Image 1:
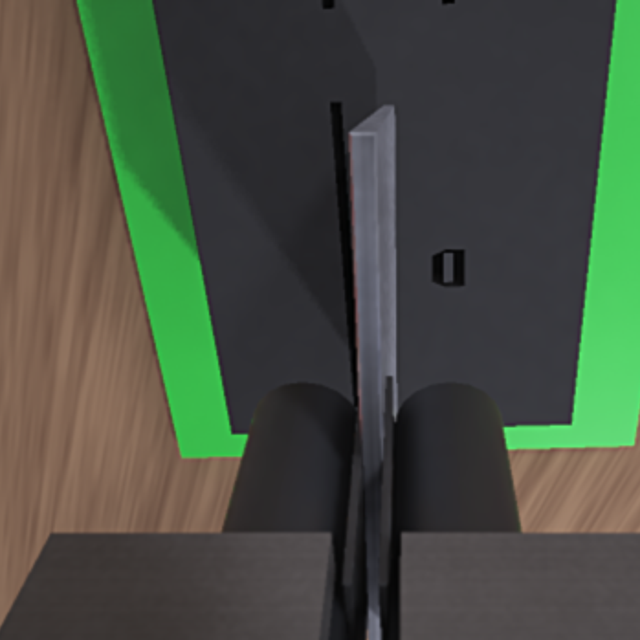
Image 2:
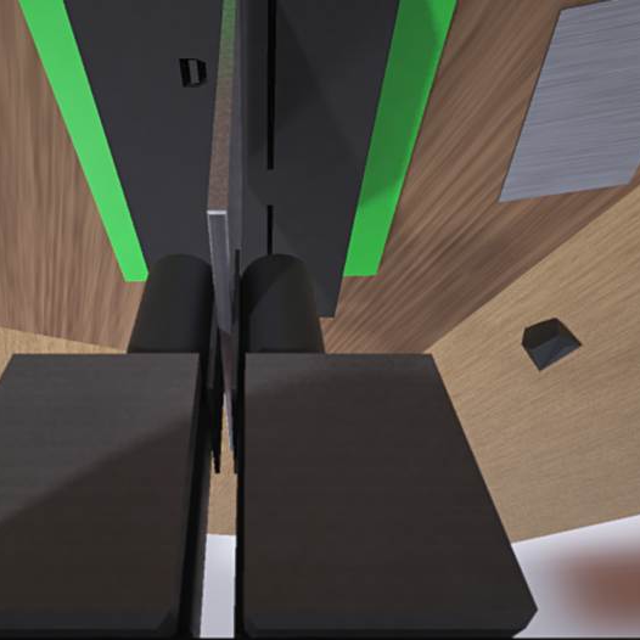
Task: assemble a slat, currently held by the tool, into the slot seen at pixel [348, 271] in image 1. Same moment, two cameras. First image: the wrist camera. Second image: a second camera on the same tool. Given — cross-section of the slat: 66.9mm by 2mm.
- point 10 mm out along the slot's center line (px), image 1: (344, 282)
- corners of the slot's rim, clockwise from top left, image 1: (329, 104), (341, 104), (362, 405), (353, 405)
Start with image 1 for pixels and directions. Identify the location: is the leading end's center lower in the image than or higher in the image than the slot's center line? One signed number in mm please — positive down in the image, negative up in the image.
+0.3
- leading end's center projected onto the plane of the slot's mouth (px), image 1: (391, 273)
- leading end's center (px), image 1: (391, 280)
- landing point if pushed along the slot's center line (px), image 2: (237, 69)
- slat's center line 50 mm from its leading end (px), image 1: (385, 356)
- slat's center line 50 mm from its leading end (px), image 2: (233, 192)
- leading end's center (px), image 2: (237, 79)
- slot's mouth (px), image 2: (271, 70)
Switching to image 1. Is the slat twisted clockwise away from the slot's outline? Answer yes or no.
Yes
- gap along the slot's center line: 6.3 mm
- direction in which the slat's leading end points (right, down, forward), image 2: [0.00, -0.82, 0.58]
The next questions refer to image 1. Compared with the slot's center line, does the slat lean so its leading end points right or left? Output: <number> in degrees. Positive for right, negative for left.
-0.2
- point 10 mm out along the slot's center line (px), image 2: (272, 87)
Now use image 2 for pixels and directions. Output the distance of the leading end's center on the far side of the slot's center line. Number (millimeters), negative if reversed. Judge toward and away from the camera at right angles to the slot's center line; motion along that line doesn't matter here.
-0.7
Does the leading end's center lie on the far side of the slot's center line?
no
